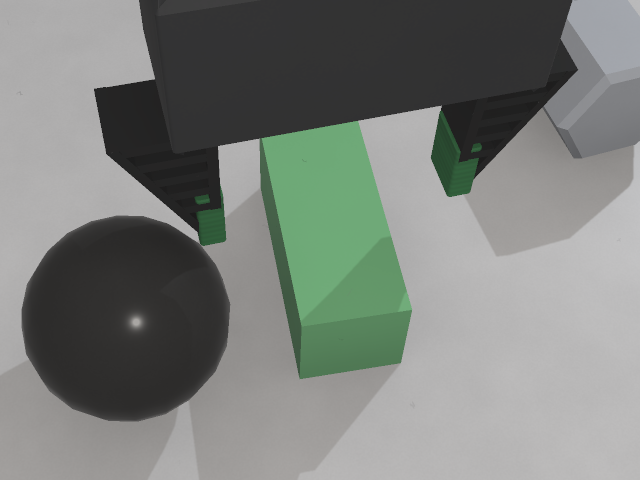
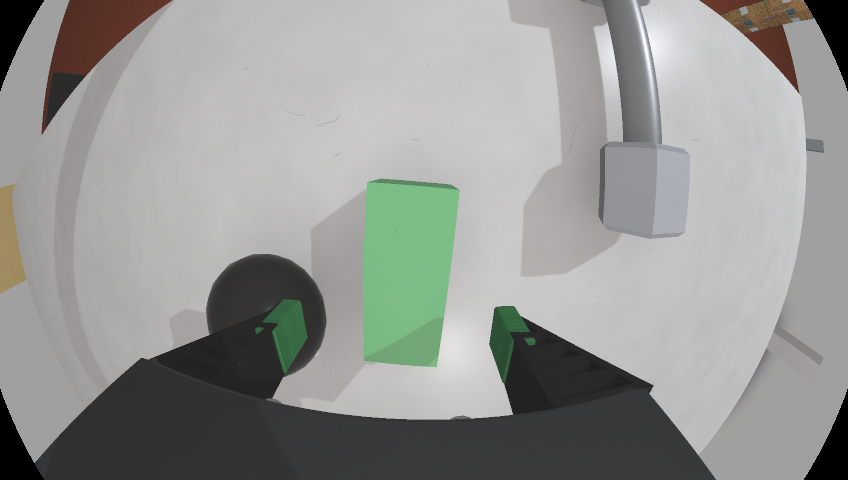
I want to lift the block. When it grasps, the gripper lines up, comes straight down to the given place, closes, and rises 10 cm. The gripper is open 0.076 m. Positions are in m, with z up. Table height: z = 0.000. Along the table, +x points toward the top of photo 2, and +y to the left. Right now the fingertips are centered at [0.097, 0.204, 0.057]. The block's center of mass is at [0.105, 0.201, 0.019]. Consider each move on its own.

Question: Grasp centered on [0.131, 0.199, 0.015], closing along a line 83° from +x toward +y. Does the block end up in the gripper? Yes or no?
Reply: Yes

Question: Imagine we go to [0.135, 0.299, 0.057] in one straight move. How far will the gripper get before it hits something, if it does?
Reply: About 0.006 m

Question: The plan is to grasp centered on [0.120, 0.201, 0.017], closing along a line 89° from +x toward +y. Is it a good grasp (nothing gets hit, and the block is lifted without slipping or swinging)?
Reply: Yes

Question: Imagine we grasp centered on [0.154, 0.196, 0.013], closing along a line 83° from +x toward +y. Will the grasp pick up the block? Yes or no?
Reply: Yes

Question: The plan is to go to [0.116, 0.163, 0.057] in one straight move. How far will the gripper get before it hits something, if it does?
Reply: All the way

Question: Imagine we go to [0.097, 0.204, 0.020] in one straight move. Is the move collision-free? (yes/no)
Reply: no

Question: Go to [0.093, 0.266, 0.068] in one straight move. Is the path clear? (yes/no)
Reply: no
